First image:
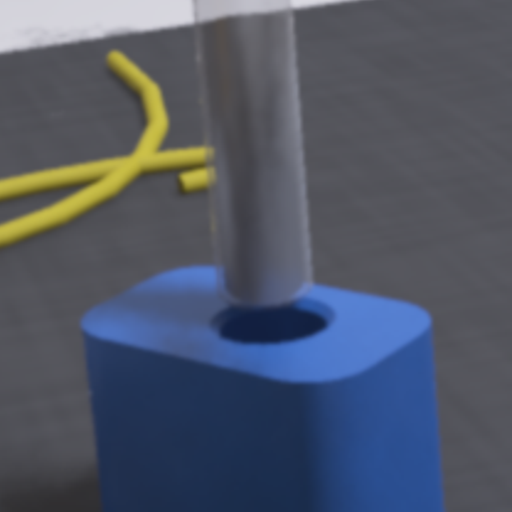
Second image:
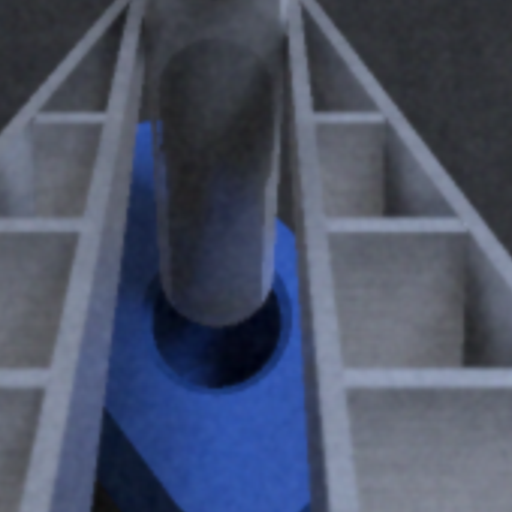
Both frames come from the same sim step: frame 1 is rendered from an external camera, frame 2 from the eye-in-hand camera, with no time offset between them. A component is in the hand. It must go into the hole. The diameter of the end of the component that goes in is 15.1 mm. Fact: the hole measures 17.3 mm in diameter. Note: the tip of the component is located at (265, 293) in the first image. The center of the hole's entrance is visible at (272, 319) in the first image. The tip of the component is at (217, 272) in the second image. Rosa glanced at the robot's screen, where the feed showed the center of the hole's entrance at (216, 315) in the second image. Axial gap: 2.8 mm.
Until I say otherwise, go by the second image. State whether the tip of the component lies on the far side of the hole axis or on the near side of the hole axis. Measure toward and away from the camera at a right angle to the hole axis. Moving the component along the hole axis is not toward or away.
Far side
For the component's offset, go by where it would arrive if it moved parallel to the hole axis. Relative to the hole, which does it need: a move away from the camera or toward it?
toward
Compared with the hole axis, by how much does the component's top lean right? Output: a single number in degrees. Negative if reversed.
0
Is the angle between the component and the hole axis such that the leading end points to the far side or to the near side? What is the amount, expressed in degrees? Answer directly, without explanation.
0°
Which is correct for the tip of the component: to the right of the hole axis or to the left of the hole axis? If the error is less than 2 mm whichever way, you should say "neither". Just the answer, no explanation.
neither
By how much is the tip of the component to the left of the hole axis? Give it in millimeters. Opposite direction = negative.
-0.2
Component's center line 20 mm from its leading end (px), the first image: (255, 174)
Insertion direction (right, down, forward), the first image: [0.09, 0.96, 0.25]
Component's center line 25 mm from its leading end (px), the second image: (216, 176)
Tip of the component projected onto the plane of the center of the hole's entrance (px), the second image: (217, 282)
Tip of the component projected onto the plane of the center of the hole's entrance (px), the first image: (266, 310)
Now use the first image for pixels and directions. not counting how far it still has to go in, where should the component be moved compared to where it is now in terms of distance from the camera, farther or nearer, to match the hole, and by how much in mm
nearer, 4.4 mm
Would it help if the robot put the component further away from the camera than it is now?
No
